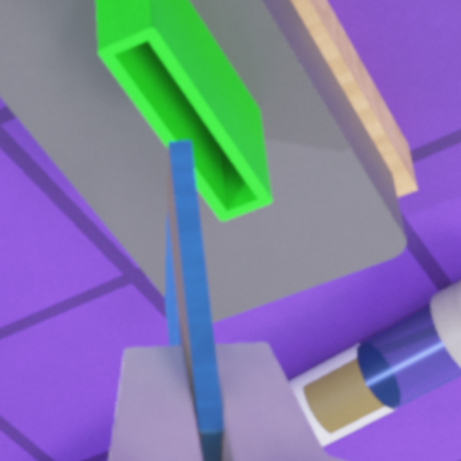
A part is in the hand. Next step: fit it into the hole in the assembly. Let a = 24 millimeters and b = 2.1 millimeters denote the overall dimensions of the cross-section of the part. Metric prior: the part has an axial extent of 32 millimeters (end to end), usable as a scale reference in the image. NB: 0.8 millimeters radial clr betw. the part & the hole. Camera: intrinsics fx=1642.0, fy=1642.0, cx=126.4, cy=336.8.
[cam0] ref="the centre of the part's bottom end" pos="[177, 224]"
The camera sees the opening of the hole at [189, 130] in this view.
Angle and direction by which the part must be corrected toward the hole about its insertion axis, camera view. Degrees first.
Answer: 27° counterclockwise
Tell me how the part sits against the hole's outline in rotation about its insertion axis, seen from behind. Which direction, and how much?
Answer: Clockwise, 27 degrees
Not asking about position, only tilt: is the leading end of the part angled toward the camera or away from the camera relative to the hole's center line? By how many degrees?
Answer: toward, 2 deg
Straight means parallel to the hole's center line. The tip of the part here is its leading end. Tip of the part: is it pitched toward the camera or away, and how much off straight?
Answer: Toward, 2°
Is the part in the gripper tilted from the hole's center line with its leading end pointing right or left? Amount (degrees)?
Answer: left, 1 deg
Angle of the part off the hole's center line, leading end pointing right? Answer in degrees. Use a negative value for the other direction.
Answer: -1
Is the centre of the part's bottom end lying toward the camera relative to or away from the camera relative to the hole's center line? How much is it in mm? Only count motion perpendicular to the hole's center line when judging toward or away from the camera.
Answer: away, 1.6 mm
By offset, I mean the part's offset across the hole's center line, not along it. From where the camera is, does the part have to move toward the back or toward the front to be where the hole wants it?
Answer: front
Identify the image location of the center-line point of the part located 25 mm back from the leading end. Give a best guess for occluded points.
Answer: [199, 439]
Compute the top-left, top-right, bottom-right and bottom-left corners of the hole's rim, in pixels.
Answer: [113, 54], [148, 40], [258, 199], [226, 211]
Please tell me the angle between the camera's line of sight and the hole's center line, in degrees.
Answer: 45 deg
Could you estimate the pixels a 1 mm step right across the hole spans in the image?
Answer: 9.9
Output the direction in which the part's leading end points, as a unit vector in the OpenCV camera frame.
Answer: [-0.06, -0.80, 0.59]
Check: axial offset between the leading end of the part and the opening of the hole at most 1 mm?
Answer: no
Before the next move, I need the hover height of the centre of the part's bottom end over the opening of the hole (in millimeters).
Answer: 11.0 mm
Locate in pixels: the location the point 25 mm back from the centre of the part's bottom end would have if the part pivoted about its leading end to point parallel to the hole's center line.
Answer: [194, 433]
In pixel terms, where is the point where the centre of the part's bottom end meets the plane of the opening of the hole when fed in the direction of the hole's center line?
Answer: [170, 144]
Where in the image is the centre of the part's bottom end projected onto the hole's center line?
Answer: [197, 210]
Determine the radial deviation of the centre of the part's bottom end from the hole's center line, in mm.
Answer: 2.6 mm
